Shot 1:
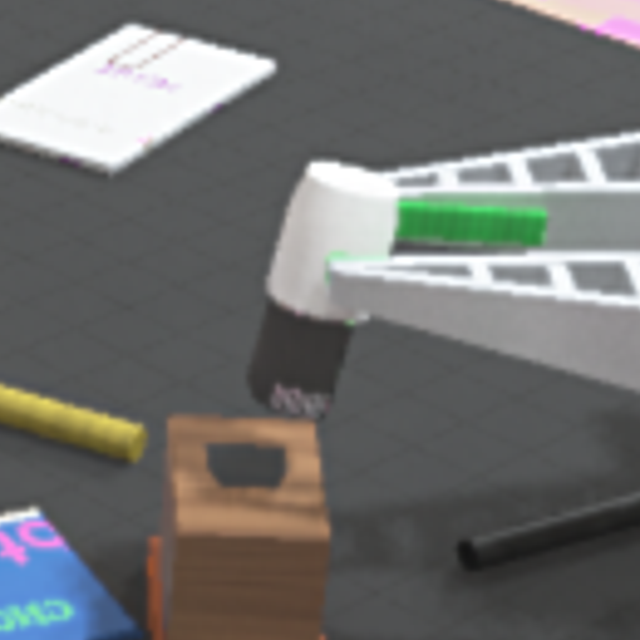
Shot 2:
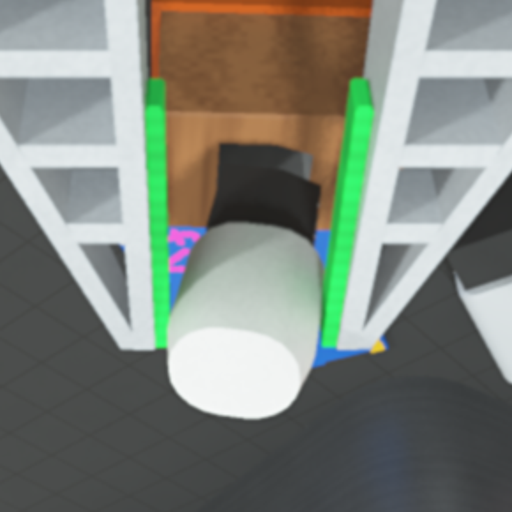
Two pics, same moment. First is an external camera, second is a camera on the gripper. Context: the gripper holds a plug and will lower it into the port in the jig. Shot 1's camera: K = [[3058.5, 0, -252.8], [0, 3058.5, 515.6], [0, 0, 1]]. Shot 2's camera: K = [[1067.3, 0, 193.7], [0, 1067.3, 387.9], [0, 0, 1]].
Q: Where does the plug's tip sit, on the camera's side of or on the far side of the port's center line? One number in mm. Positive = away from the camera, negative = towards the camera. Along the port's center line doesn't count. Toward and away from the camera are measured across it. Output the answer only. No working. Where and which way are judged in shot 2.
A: -5.4

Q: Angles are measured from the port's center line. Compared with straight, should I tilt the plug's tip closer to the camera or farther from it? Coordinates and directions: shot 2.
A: Closer to the camera.

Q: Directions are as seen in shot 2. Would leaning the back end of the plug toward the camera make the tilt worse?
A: Yes

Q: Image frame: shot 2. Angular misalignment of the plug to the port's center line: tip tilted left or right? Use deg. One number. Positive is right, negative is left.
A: 9
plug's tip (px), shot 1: [288, 401]
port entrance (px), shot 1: [247, 465]
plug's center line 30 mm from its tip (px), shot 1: [341, 219]
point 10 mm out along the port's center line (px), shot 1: [252, 409]
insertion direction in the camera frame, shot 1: [0.00, 0.86, 0.51]
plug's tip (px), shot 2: [270, 205]
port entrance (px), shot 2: [263, 176]
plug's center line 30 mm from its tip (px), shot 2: [241, 339]
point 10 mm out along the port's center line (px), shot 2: [265, 223]
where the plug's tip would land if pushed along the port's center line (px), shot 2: [267, 148]
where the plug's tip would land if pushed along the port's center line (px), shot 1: [282, 467]
